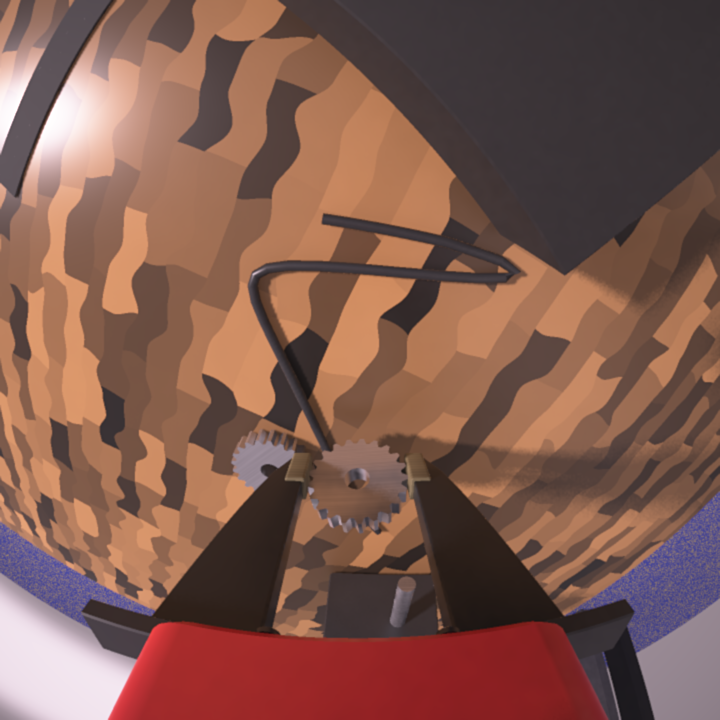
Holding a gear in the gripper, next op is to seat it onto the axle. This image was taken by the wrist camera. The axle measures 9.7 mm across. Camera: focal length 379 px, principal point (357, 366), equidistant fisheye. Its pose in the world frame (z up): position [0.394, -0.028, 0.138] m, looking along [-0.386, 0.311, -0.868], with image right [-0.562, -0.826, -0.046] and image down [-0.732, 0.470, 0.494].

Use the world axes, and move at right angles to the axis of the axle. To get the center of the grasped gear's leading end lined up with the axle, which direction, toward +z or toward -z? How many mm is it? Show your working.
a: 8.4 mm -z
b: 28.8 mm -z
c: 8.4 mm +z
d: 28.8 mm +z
Move to the right ≈ 27.5 mm, along [-0.57, -0.82, 0.10]
Move away from the viewer ≈ -5.6 mm, along [-0.05, -0.08, -1.00]
z: 27.5 × 0.1 + -5.6 × -1.0 = 8.4 mm
Final answer: c
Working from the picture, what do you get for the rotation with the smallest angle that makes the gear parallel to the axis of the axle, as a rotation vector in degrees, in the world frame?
[7, 9, -5]
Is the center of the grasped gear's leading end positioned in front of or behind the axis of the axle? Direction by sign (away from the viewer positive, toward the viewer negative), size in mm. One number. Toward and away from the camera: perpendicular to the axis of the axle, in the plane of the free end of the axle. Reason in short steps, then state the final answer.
Leading end at (358, 489), axle at (406, 584)
Gap along the axis ≈ 69.4 mm
Pushed straight on, it lands at (357, 570)
Its miss has a component of 8.6 px away from the viewer
Scale that way ≈ 1.54 px/mm
Offset = 8.6 / 1.54 = 5.6 mm
Final answer: 5.6
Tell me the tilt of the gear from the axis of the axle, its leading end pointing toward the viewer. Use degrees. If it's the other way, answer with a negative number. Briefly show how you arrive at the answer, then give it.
If it were straight, the gear would be seen about 42° from end-on
It's seen about 31° from end-on
Its back end leans 42 - 31 = 11° toward the viewer, so its leading end points away from the viewer
Final answer: -11
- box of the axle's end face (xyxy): [397, 576, 415, 591]
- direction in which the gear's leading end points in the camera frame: [0.08, 0.75, 0.65]
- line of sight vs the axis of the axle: 28°
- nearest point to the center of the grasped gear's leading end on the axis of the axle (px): (424, 505)
